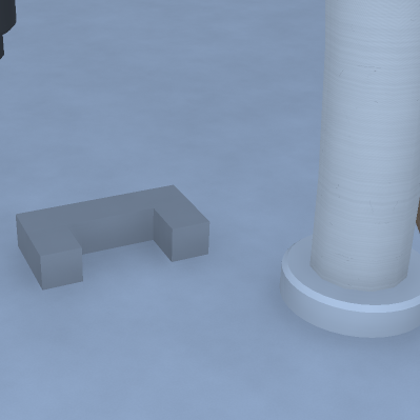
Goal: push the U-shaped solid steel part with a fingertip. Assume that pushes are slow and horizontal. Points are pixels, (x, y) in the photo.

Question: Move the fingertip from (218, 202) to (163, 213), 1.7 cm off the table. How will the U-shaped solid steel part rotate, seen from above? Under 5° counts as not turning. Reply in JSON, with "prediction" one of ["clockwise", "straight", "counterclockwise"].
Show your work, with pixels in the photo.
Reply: In the photo, it goes mostly left.
The center of mass is at (109, 230). Projected to the push's height, it's at (109, 224).
The push's line passes through the center of mass.
Pushing left, through the center of mass, slides it with almost no turn.
Answer: {"prediction": "straight"}
